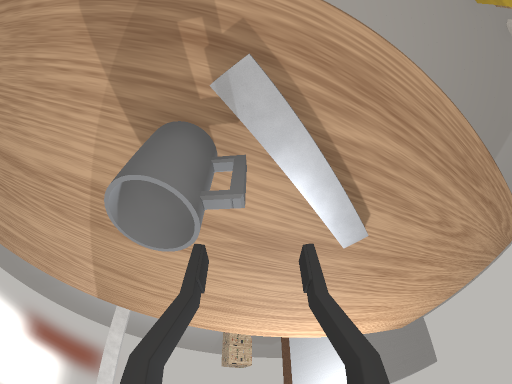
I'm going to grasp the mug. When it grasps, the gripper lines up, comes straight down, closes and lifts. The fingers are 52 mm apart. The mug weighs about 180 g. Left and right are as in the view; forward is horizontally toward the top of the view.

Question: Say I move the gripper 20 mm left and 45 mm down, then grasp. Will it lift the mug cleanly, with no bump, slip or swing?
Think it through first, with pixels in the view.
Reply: Open fingertips: (188, 200) and (261, 201)
Their height above the table: 62 mm
Way in: clear.
The fingers overlap it by 23 mm from their tips.
Width at the pads: 33 mm
Once gripped, the pads press on it about 10° from head-on.
Weight: about 180 g
Center of mass: (177, 176), 35 mm horizontally from the middle of where it's gripped
The pads can hold that.
Answer: Yes

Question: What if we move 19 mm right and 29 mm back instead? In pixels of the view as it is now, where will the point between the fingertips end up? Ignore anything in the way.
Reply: (282, 279)

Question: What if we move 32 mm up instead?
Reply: (254, 308)

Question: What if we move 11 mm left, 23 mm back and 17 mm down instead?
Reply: (237, 253)

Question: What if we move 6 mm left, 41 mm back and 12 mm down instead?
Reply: (246, 272)

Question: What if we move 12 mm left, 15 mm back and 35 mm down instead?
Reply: (236, 226)

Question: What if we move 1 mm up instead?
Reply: (252, 254)

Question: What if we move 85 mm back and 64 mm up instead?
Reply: (255, 383)

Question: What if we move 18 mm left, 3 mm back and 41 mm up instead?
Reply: (215, 327)
